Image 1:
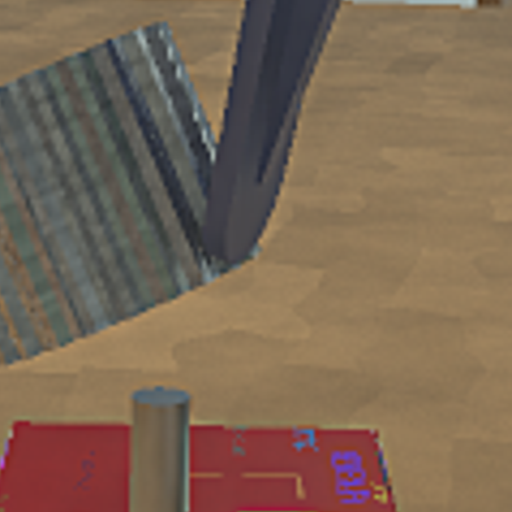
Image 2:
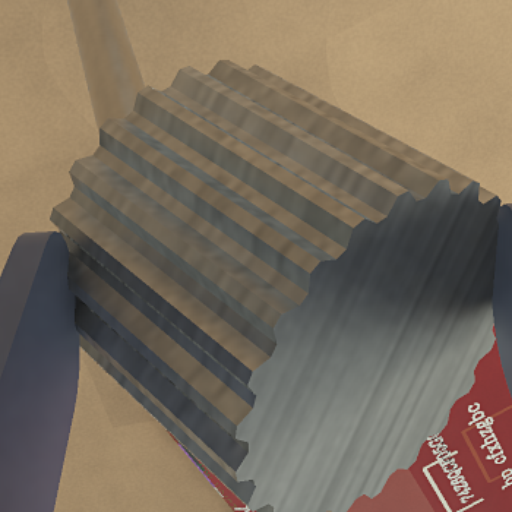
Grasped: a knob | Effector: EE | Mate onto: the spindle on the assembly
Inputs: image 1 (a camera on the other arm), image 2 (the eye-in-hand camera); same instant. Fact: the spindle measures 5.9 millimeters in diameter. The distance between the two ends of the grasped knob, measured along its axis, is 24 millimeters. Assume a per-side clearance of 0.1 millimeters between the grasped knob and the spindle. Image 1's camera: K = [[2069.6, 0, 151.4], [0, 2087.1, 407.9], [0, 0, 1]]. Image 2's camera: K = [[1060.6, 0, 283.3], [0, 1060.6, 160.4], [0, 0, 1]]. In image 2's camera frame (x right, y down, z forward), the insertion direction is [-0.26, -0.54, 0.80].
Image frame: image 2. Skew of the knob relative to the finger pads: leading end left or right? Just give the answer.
Left

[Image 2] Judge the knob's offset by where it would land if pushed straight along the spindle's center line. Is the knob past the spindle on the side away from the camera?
No

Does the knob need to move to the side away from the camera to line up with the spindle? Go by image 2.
Yes
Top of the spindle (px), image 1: (160, 396)
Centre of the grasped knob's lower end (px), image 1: (127, 308)
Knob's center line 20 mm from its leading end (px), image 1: (46, 117)
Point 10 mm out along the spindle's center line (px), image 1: (162, 298)
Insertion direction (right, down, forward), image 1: [-0.01, 0.95, 0.31]
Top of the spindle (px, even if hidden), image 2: (143, 182)
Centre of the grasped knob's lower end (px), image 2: (189, 216)
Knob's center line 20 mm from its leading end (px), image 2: (351, 332)
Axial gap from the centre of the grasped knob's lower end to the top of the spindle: 9.1 mm
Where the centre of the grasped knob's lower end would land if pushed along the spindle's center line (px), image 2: (170, 159)
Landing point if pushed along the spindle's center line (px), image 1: (126, 397)

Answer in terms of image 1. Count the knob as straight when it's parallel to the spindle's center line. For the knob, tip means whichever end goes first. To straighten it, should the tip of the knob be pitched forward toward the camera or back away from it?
The tip should be pitched back away from the camera.

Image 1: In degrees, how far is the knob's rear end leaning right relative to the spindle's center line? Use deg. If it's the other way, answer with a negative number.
-24

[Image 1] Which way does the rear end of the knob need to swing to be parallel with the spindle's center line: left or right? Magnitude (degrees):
Right, 24°
